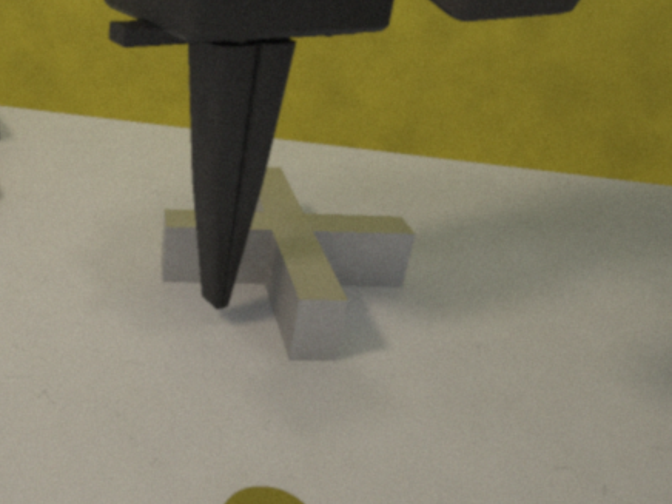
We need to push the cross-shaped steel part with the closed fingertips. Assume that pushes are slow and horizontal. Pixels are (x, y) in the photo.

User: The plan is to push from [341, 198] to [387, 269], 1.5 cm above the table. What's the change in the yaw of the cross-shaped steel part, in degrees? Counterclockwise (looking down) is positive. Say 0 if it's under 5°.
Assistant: -27
